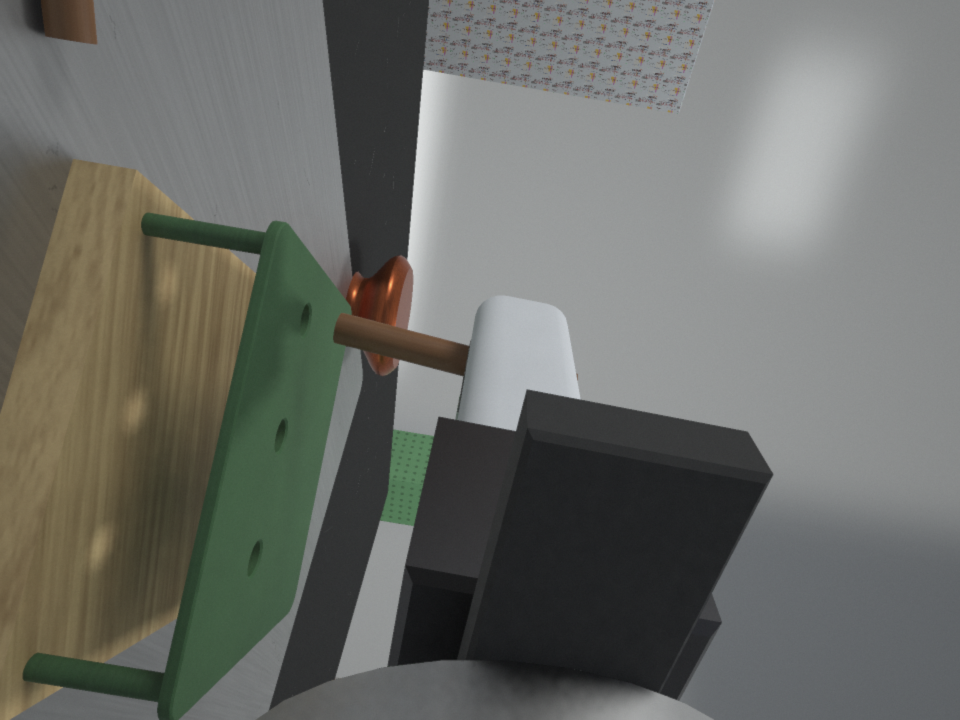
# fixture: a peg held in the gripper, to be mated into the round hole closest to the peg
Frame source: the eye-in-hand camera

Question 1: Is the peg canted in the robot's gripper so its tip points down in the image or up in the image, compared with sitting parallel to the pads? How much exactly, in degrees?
2 degrees up
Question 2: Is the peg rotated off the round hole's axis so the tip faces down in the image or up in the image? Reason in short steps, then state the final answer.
Tip at (338, 327)
30 mm back along its center line: (451, 357)
If it were straight, that would be at (453, 347)
The difference has a component of 10.2 px down in the image
At about 3.87 px/mm, that's 10.2 / 3.87 = 2.6 mm
Its tail end leans asin(2.6 / 30) = 5° that way, so its tip points up in the image
So: up
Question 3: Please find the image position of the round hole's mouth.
(306, 320)
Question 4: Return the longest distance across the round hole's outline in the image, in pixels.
32
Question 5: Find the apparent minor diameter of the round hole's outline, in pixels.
9
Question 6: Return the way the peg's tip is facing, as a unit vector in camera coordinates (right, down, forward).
[-0.97, -0.25, 0.01]
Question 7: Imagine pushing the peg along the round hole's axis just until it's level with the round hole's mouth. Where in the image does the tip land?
(304, 322)
